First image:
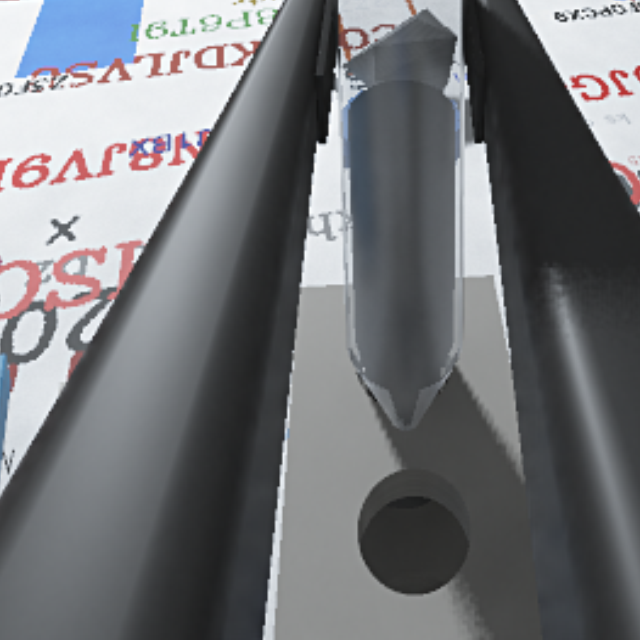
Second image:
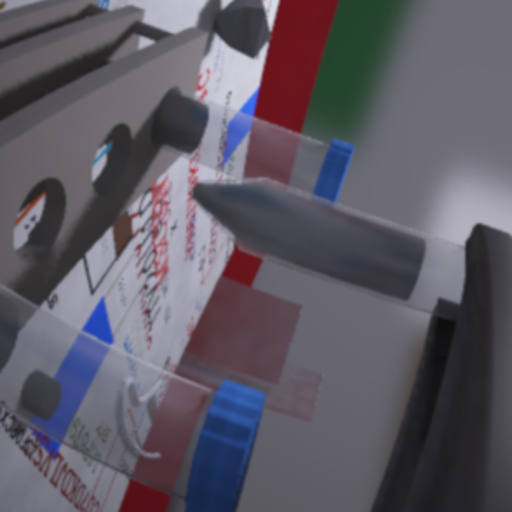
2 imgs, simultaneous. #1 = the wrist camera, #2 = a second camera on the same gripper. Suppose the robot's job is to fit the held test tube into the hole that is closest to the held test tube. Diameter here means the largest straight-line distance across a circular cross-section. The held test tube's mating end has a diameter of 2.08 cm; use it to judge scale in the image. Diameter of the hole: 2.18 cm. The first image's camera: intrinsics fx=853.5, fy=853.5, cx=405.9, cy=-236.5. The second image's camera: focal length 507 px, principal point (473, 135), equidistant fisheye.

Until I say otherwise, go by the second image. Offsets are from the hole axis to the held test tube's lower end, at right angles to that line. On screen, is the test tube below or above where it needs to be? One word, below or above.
above
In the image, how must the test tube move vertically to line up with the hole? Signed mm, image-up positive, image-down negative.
-1.2 mm
